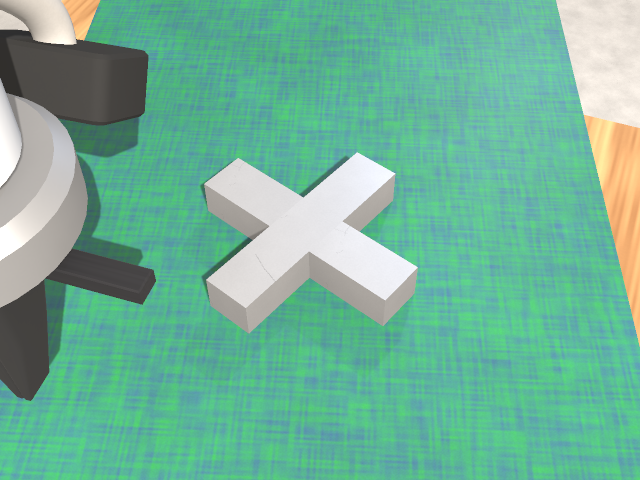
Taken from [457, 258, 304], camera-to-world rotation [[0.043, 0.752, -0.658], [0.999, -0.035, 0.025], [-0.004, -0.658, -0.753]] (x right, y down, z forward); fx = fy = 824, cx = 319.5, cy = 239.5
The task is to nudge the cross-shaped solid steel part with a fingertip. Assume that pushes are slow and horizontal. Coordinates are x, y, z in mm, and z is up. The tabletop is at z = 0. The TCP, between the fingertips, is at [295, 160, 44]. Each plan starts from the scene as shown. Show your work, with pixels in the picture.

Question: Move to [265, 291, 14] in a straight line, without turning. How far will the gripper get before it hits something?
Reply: Path of the gripper's tip: [34, 385] to [382, 347]
Height above the table: 44 mm to 14 mm
Nothing is in the way.
Answer: All the way

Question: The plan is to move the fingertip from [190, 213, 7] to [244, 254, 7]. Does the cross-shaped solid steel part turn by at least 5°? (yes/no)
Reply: Center of mass: [306, 237]
Path: [205, 232] to [291, 321]
Looking along the push, its line passes 35 mm right of the center of mass.
Pushing on the right turns it counterclockwise.
Answer: yes
